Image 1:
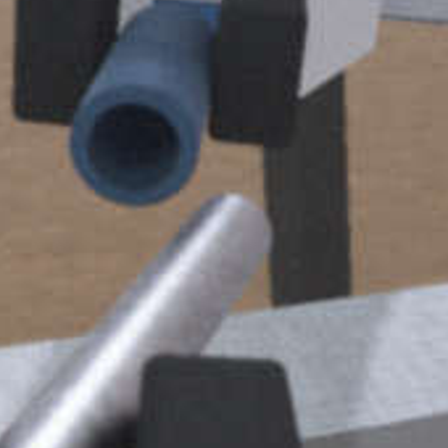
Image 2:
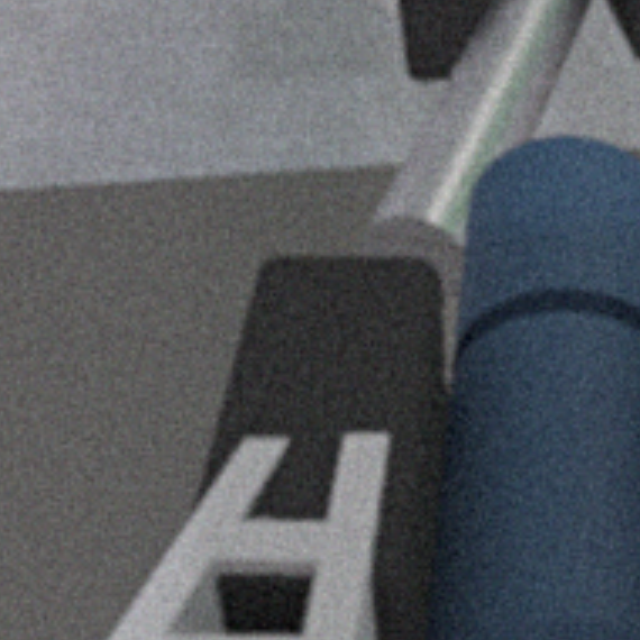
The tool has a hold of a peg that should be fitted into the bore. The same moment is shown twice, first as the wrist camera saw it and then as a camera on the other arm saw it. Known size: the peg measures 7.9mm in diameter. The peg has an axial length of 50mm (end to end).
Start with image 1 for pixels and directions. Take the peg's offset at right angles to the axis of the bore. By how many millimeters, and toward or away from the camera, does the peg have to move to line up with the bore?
5.3 mm toward the camera.
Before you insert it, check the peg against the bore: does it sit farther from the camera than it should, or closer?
Farther
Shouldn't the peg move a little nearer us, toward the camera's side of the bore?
Yes
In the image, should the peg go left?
Yes
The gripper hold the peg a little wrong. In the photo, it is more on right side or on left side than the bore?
Right side
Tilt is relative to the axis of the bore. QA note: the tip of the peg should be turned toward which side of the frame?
Left
